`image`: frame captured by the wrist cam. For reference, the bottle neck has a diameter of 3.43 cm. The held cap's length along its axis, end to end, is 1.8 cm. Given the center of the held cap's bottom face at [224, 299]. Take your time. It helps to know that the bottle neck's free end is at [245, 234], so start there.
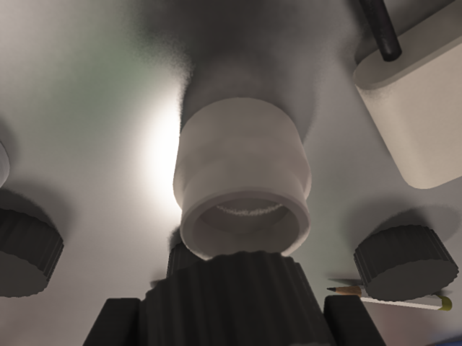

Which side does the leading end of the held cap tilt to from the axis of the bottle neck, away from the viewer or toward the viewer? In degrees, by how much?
1 deg toward

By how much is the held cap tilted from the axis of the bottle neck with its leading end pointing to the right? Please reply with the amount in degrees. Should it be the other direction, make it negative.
-12

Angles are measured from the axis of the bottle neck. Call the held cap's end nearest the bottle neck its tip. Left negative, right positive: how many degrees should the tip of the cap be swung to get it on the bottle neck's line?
12°

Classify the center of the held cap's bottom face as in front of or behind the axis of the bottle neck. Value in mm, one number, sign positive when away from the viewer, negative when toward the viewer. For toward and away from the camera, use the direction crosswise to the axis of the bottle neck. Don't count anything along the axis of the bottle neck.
5.7

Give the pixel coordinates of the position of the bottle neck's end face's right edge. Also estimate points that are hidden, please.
[308, 231]

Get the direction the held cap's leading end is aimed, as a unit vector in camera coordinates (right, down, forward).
[-0.24, -0.66, 0.71]

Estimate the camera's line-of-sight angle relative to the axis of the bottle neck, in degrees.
55

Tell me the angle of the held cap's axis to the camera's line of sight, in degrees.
66

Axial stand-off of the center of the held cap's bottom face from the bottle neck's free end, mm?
14.4 mm

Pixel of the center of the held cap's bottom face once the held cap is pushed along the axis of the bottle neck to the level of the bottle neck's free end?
[224, 247]
